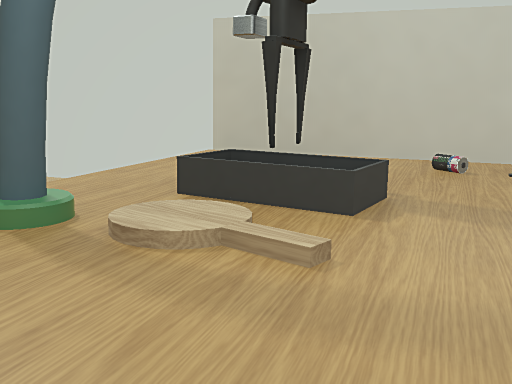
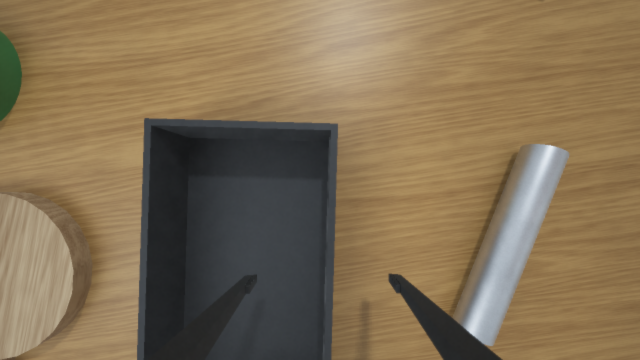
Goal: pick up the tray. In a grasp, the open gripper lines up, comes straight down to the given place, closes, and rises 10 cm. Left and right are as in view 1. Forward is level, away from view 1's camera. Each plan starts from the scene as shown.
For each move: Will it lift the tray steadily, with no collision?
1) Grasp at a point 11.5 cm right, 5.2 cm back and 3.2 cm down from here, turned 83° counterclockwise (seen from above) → No
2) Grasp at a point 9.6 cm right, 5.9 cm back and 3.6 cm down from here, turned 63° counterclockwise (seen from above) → No
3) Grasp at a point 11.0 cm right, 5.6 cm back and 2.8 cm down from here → No
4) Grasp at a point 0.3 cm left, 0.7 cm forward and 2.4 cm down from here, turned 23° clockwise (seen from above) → No
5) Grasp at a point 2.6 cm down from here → Yes
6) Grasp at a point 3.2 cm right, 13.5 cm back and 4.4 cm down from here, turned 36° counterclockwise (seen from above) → No
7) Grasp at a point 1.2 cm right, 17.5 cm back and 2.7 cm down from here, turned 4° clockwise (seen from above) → No
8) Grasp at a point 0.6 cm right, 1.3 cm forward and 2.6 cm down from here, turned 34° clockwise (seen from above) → No
